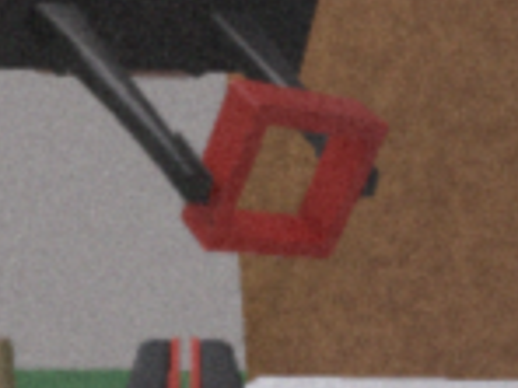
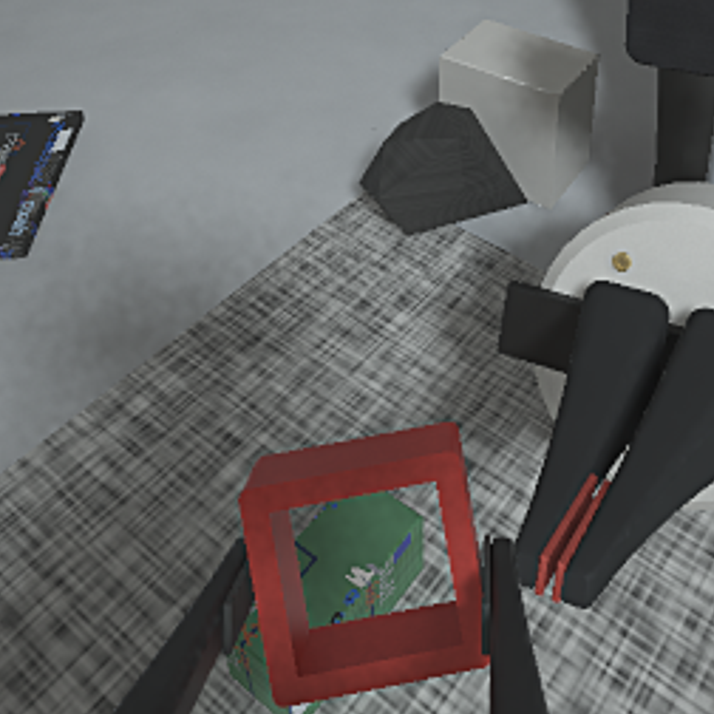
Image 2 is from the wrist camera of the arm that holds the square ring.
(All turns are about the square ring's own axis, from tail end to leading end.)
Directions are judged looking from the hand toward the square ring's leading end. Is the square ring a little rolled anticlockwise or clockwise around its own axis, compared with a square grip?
Anticlockwise
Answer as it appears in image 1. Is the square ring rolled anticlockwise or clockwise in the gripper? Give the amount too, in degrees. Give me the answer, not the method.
Clockwise, 10°
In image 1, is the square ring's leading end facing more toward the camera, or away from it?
Toward
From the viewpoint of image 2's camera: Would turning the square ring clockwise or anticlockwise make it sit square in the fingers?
Clockwise
